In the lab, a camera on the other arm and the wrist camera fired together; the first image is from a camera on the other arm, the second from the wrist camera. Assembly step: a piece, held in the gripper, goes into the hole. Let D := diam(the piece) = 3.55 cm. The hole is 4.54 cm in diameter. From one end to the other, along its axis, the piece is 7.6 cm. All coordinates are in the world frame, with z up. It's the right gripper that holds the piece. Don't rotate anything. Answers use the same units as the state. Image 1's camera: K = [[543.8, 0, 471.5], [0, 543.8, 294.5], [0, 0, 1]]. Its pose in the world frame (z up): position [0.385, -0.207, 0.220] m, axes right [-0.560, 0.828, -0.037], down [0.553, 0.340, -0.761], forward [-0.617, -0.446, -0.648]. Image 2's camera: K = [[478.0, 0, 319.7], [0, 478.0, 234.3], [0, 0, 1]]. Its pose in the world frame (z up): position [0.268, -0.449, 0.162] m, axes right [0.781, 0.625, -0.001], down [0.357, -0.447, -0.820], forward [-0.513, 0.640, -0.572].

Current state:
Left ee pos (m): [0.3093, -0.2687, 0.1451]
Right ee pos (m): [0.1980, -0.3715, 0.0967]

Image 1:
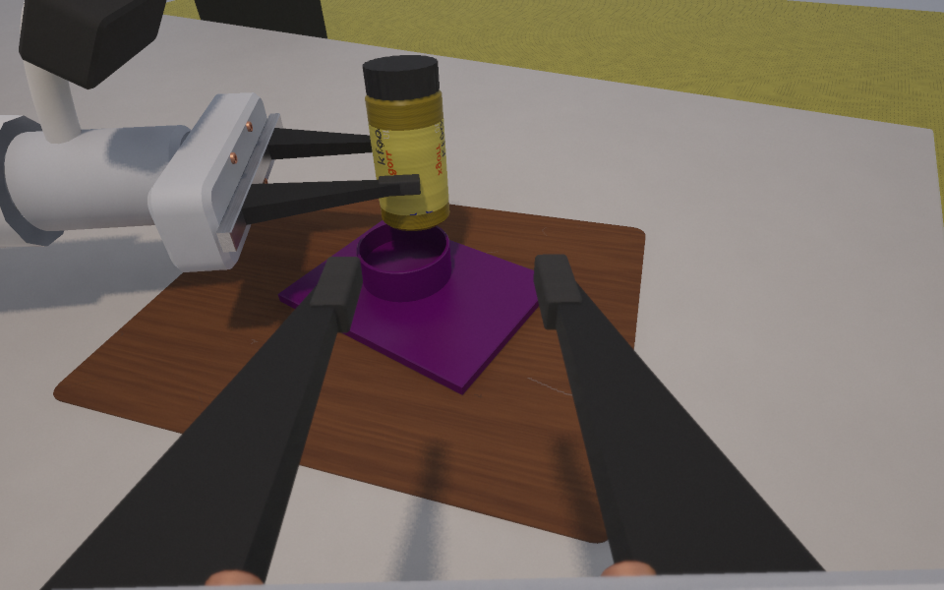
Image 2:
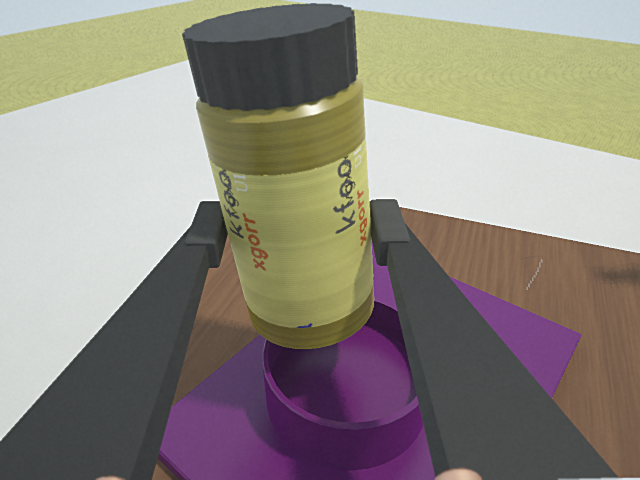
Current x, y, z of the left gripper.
[0.3093, -0.2687, 0.1451]

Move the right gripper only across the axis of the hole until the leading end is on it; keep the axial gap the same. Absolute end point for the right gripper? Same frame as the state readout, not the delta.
[0.2109, -0.3713, 0.0967]

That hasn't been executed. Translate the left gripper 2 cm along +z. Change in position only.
[0.0000, 0.0000, 0.0200]
